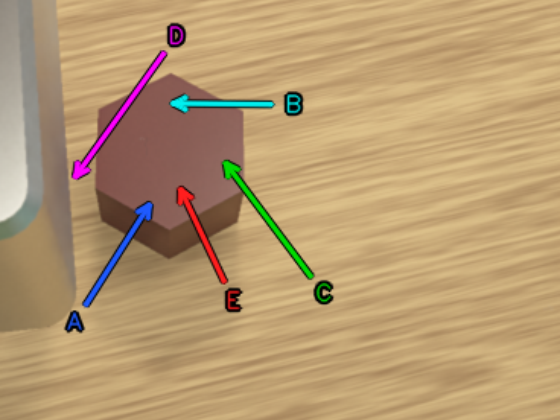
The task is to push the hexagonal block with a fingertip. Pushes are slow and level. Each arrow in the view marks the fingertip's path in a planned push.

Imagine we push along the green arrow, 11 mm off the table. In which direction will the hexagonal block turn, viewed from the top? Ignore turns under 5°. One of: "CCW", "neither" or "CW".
CCW
